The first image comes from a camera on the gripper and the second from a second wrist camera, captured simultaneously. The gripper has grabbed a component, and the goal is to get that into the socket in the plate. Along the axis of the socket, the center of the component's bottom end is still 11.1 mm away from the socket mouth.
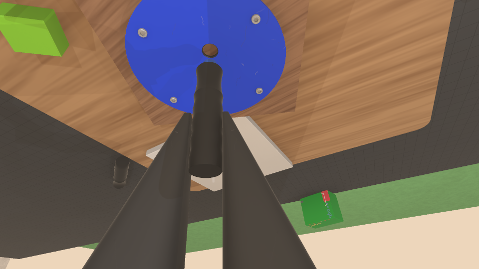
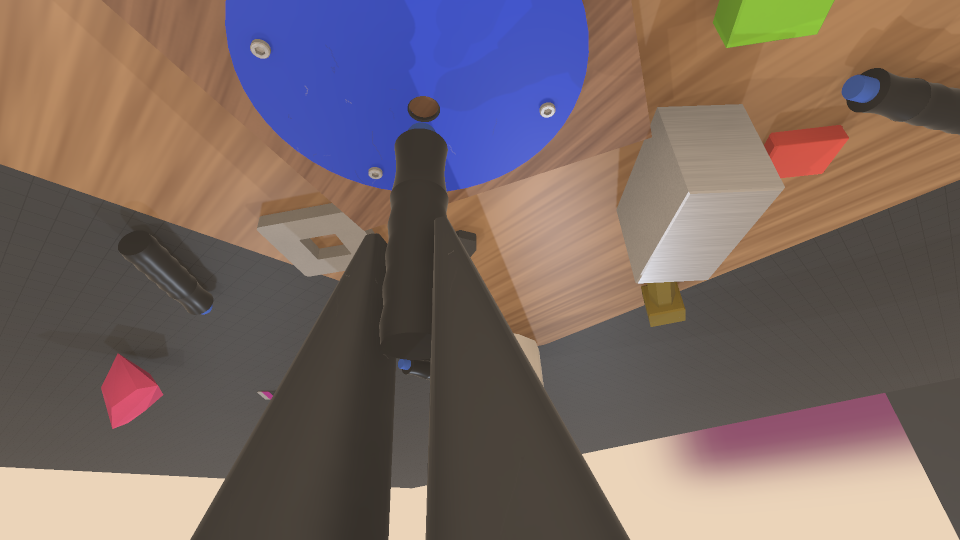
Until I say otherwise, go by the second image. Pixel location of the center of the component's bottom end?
(421,133)
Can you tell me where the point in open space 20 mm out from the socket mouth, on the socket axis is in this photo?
(423,159)
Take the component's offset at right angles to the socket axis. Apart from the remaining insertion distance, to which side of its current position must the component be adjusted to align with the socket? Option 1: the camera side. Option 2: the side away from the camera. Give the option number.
2
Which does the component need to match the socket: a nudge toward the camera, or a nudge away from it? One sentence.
It needs a nudge away from the camera.
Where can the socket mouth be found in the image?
(423,109)
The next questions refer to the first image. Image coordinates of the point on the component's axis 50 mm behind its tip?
(206,141)
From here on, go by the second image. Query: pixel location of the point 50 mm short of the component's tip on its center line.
(416,286)
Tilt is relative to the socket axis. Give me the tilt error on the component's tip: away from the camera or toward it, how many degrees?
Away from the camera, 3°
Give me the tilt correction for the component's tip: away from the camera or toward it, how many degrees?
Toward the camera, 3°
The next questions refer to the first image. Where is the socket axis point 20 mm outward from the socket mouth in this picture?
(208,73)
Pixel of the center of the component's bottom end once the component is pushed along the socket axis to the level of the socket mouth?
(210,52)
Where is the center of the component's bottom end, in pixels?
(209,64)
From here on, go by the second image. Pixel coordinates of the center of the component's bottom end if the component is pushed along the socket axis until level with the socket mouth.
(422,106)
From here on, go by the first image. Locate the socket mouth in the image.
(210,51)
